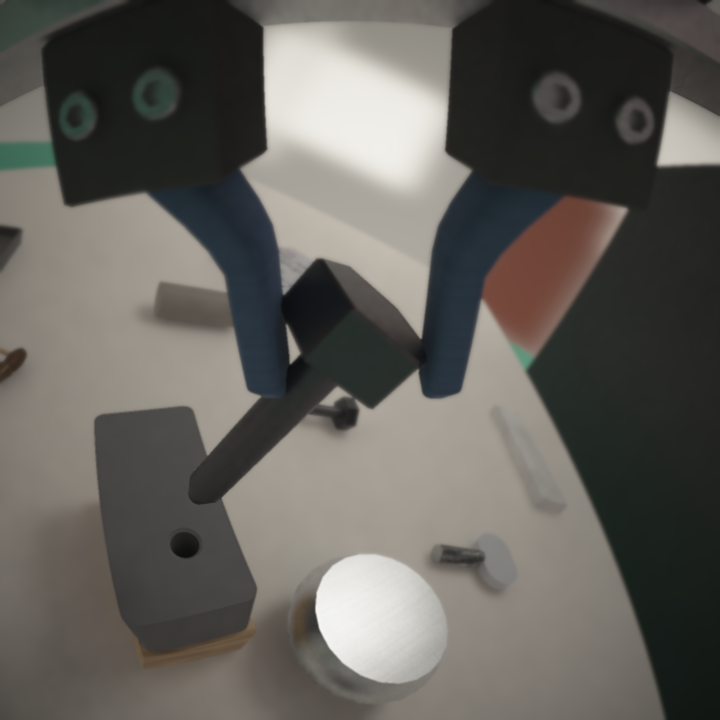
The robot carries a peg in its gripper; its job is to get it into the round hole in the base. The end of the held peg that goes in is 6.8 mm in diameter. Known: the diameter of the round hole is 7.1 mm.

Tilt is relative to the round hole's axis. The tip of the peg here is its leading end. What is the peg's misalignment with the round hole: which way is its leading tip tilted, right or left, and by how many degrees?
Left, 26 degrees
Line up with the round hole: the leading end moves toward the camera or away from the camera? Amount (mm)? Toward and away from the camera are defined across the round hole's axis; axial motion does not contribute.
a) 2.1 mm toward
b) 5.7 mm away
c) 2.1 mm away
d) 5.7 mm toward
c
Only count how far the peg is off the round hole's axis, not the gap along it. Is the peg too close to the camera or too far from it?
Too close
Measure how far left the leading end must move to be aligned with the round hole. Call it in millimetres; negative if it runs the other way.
3.2
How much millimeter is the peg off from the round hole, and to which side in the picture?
3.2 mm to the right
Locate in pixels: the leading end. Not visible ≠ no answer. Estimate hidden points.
(196, 496)
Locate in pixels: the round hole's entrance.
(184, 543)
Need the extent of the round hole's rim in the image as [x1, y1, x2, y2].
[169, 530, 199, 556]
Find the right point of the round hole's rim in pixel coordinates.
(199, 543)
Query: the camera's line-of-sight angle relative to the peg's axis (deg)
40
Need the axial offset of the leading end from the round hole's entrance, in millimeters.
23.7
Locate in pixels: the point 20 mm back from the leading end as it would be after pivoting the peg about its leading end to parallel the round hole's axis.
(196, 421)
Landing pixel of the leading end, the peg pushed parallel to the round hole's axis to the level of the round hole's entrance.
(198, 551)
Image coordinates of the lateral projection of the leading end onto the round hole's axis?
(179, 487)
